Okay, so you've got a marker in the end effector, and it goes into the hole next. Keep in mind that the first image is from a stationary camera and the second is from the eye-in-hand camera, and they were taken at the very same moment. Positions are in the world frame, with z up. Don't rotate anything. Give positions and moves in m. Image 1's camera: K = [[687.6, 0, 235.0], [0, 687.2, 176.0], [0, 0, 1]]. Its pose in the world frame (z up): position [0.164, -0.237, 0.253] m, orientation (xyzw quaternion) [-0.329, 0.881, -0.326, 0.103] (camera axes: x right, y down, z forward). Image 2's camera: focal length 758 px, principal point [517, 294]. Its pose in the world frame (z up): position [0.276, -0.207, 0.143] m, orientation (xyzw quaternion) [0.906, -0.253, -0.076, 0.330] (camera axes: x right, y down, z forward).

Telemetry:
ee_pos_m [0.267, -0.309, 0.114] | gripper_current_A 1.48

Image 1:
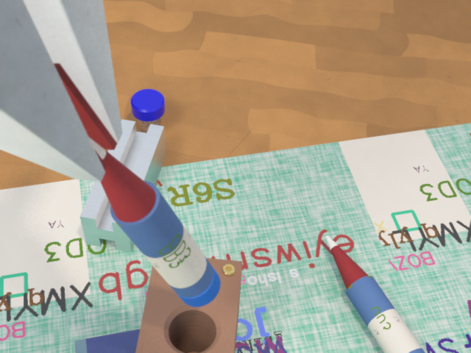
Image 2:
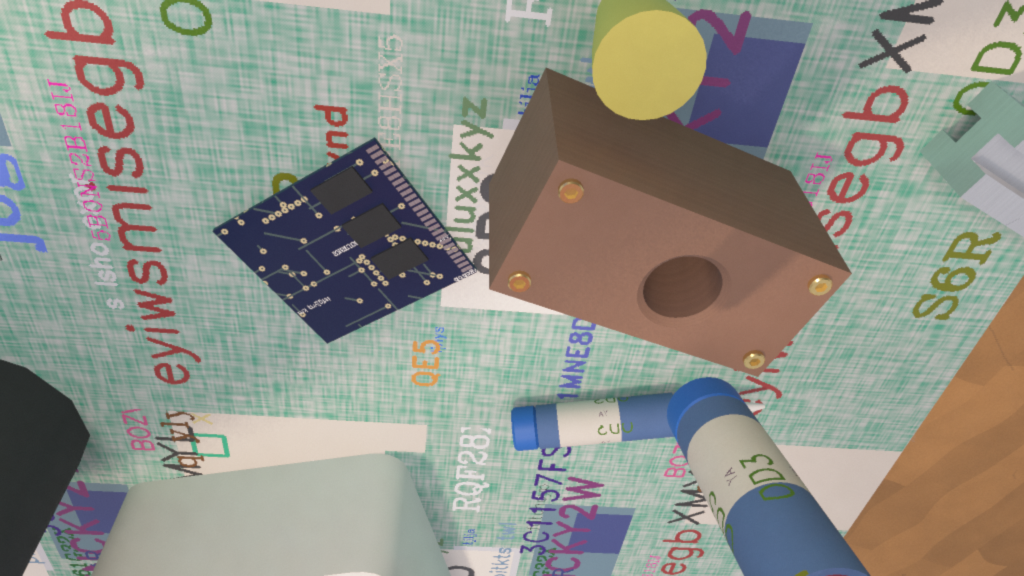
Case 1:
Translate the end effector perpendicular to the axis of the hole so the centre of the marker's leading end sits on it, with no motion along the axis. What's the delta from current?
[0.004, 0.001, 0.000]
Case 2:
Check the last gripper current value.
1.48 A
